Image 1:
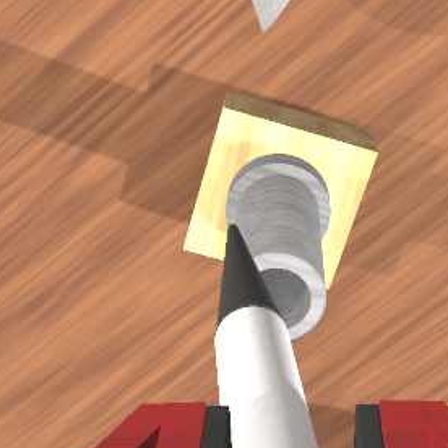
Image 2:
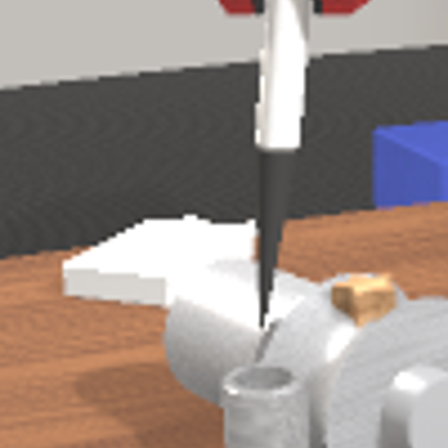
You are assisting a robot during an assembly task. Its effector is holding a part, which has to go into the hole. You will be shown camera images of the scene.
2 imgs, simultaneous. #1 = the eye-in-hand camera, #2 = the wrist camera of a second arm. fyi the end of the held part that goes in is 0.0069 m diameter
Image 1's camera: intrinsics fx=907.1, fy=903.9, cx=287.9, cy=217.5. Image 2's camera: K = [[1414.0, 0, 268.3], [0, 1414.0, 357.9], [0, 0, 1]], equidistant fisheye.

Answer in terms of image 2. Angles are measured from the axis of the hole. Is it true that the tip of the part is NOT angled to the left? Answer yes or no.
no
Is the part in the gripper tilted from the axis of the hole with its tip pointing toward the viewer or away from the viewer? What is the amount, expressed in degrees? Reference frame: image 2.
Toward, 1°
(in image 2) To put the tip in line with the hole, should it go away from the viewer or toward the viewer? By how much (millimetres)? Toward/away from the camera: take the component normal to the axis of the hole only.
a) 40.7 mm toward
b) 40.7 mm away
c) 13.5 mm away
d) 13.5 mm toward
d
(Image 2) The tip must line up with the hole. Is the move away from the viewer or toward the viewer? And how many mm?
Toward, 13.5 mm
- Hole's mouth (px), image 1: (275, 299)
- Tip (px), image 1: (232, 229)
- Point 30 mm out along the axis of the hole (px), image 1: (272, 429)
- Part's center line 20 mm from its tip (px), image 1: (243, 291)
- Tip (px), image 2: (261, 327)
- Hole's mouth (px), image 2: (264, 378)
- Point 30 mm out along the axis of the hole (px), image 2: (254, 198)
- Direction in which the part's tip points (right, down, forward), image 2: [-0.08, 0.94, 0.34]
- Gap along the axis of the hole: 4.0 mm
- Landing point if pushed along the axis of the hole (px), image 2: (262, 349)
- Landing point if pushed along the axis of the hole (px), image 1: (234, 217)
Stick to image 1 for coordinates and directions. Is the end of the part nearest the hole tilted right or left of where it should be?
left
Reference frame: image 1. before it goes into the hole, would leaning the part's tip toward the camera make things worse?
no
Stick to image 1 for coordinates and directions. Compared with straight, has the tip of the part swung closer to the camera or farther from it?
farther
